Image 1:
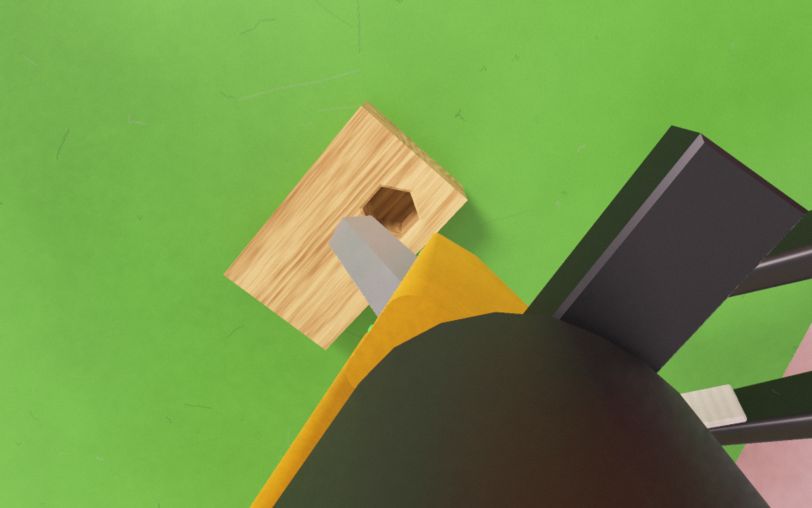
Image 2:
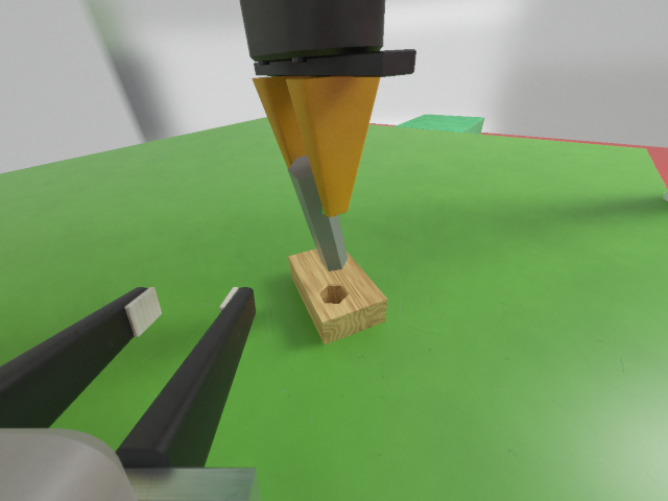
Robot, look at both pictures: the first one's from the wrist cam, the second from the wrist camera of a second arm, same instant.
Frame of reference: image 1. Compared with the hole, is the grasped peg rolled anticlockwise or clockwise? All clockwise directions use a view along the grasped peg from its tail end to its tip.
Anticlockwise
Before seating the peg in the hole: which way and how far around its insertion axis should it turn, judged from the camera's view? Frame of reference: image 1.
clockwise 9°
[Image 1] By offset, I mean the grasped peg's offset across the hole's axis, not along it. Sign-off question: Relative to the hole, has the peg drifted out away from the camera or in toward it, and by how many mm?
Out away from the camera, 4.9 mm
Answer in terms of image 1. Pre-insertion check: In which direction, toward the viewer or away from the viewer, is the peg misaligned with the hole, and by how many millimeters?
Away from the viewer, 4.9 mm
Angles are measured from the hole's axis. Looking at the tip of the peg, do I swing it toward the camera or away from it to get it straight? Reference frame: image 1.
Toward
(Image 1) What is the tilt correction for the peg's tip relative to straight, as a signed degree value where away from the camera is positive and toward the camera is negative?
-6°
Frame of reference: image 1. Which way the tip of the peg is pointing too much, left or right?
It points too much to the left.
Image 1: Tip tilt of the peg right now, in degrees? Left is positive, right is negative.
+19°
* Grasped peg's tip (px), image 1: [357, 241]
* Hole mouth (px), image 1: [391, 214]
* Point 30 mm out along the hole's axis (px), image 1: [386, 241]
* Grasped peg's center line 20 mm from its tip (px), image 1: [374, 260]
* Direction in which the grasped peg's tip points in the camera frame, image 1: [-0.33, -0.31, 0.89]
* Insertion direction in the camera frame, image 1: [0.01, -0.35, 0.94]
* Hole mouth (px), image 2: [332, 293]
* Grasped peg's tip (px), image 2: [334, 260]
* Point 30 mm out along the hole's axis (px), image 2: [331, 260]
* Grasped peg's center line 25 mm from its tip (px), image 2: [328, 238]
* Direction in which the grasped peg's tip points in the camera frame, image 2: [0.17, 0.57, 0.80]
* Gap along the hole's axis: 22.0 mm
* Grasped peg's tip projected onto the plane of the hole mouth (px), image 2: [335, 283]
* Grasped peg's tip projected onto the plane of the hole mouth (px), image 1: [363, 221]
